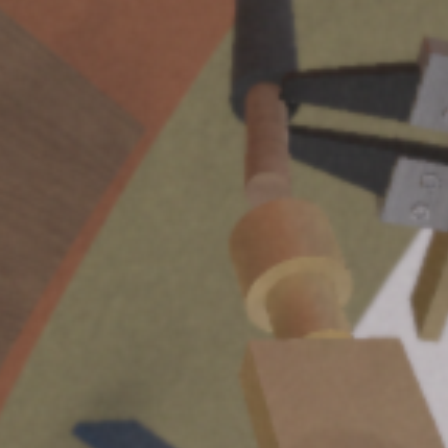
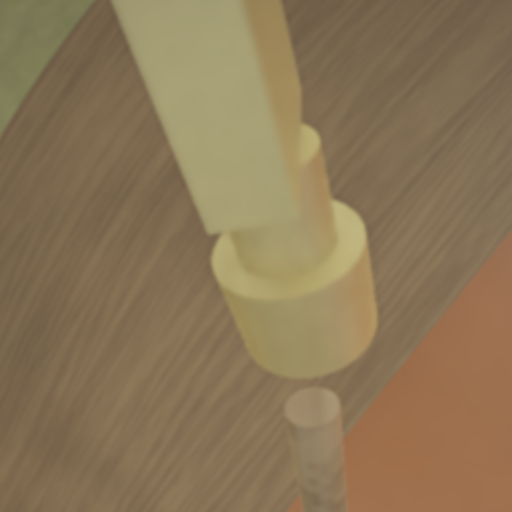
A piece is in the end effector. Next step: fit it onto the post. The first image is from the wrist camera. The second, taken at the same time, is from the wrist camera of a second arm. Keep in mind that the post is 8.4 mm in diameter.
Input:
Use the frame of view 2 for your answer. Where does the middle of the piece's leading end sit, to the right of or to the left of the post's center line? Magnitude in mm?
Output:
Right, 1.1 mm

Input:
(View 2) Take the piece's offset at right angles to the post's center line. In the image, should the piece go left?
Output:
Yes

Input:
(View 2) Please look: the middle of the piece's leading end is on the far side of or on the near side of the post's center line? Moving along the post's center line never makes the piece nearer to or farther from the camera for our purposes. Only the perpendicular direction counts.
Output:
Near side

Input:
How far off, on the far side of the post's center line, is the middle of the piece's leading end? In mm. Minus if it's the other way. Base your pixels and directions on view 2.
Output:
-1.4

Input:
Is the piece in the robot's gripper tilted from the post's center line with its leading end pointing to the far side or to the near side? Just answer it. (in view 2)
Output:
Far side

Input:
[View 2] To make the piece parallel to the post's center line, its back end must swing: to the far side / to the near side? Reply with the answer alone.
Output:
Far side

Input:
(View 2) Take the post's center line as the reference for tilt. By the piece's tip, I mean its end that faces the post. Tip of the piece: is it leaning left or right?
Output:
Right.

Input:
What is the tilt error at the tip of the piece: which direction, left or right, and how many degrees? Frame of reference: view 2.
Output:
Right, 6°
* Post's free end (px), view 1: (268, 191)
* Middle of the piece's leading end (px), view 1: (279, 236)
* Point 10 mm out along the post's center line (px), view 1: (269, 222)
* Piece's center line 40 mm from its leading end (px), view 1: (344, 426)
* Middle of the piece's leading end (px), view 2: (310, 325)
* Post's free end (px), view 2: (312, 406)
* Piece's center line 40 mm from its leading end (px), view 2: (224, 28)
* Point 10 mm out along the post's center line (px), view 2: (305, 355)
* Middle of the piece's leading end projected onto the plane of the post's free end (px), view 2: (320, 412)
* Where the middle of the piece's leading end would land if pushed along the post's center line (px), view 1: (276, 187)

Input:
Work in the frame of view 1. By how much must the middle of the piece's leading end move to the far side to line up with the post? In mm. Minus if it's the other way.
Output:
0.9
